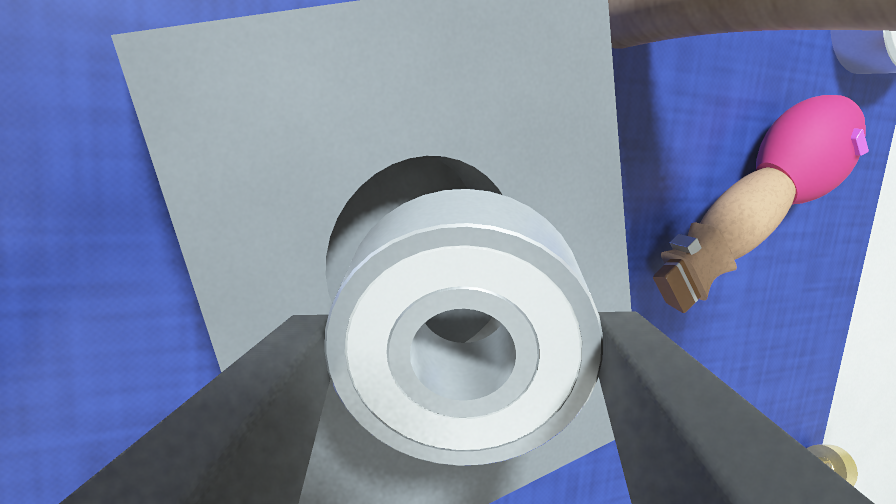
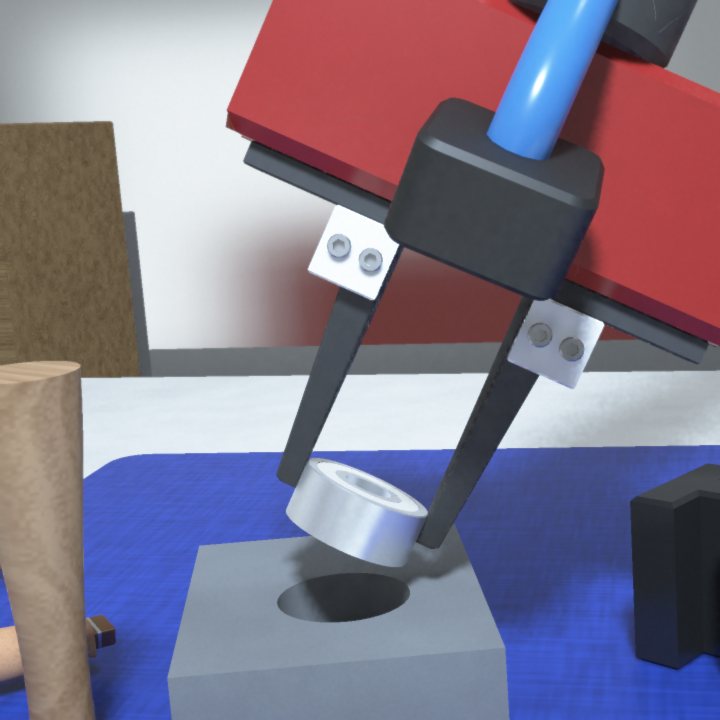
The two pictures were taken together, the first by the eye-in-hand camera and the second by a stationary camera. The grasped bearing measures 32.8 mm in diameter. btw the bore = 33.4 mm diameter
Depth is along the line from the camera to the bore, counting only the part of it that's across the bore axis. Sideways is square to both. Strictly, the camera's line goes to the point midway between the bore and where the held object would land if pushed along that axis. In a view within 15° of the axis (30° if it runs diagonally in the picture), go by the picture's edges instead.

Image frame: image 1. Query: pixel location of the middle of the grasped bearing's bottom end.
[463, 303]
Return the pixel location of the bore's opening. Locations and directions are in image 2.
[343, 596]
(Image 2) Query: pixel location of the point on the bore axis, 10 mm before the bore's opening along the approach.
[340, 558]
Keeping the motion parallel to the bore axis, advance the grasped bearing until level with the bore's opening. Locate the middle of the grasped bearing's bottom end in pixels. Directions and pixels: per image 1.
[420, 275]
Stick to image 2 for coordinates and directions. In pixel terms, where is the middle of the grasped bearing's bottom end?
[346, 535]
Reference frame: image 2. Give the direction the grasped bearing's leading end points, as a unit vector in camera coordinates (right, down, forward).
[-0.40, 0.91, 0.10]
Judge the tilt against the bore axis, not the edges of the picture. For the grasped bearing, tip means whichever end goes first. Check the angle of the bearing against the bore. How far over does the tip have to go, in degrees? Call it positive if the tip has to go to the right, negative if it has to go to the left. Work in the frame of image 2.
+28°
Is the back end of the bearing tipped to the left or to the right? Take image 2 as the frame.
right
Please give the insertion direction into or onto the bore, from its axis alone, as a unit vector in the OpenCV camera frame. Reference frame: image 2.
[0.07, 0.98, 0.18]
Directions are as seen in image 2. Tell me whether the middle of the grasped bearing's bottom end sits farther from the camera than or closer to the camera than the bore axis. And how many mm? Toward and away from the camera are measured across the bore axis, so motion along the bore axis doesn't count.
2.0 mm farther
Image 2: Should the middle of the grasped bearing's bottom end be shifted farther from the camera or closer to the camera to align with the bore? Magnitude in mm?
2.0 mm closer
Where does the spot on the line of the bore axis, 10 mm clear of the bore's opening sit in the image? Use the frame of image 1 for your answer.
[456, 277]
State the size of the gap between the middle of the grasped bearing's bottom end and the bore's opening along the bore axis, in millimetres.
15.1
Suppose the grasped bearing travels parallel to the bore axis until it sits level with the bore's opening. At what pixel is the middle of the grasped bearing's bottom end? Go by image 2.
[350, 592]
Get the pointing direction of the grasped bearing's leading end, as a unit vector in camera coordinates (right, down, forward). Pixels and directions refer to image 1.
[0.03, -0.37, 0.93]
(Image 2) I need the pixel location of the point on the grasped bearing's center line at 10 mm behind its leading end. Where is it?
[362, 499]
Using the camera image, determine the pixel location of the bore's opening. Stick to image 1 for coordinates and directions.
[428, 260]
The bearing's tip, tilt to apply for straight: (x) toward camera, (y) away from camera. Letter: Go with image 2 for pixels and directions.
y
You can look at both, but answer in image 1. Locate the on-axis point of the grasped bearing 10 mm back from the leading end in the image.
[463, 340]
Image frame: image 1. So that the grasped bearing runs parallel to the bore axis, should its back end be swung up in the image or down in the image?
Up
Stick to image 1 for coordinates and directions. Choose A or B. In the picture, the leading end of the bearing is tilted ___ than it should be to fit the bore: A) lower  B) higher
B
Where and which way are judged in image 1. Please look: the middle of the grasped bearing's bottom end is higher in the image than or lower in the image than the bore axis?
Lower
